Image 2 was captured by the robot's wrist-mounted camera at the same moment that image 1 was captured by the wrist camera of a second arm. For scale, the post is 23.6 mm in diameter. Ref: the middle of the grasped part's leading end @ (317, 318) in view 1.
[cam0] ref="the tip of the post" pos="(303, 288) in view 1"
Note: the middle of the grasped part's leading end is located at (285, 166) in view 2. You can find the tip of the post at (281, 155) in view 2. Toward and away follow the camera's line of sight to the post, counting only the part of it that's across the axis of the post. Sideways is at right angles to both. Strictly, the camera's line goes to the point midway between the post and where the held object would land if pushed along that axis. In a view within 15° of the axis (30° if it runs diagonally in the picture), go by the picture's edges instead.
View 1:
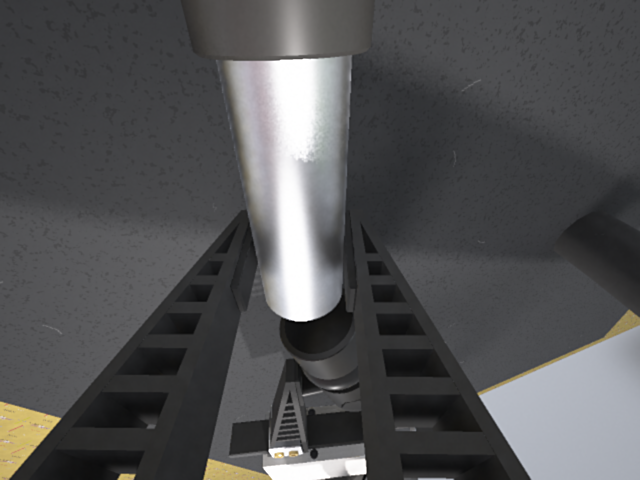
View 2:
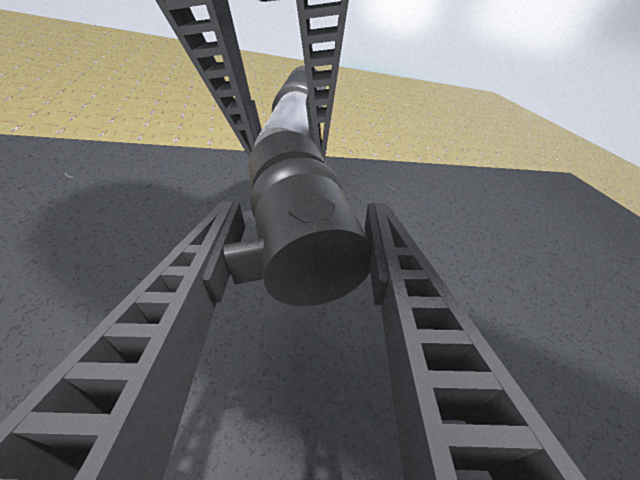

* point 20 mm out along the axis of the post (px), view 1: (306, 327)
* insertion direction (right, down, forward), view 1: [-0.02, -0.79, -0.62]
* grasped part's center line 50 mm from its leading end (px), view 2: (317, 261)
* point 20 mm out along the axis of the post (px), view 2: (273, 177)
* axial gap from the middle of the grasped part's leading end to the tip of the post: 14 mm
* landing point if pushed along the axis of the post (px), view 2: (290, 152)
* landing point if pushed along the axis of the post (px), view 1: (316, 291)
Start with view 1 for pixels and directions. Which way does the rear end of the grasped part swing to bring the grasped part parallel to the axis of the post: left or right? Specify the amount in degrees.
left, 17°
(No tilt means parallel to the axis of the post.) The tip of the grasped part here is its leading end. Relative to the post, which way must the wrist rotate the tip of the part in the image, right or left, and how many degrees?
Right, 17 degrees
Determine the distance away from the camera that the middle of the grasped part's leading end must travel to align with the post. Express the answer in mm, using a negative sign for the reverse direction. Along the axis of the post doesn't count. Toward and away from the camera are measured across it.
1
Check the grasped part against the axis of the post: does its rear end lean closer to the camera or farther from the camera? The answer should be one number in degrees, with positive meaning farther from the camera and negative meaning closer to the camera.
5
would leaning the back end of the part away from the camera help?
no
